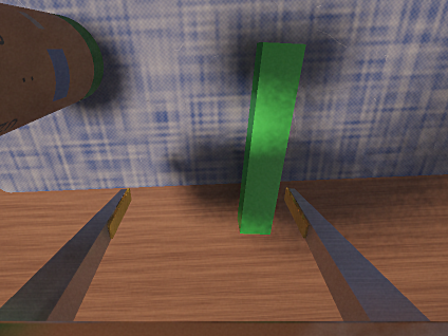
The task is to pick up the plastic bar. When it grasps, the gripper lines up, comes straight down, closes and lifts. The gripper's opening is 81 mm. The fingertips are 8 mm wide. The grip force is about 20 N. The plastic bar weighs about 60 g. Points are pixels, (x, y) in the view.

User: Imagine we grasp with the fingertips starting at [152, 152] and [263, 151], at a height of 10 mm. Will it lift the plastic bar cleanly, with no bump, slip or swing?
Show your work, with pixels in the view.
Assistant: Way in: a finger hits the plastic bar at [266, 152].
Answer: No.
